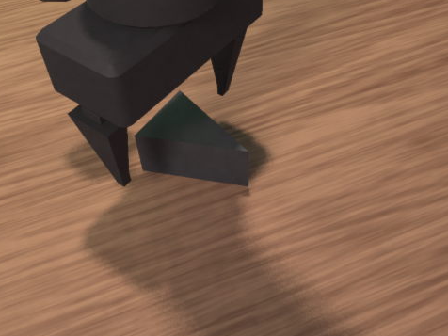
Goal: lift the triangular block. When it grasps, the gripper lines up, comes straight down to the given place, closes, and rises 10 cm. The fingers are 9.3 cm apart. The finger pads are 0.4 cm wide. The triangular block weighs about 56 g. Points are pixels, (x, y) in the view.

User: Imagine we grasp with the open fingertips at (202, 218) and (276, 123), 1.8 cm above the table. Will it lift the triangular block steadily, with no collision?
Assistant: Yes
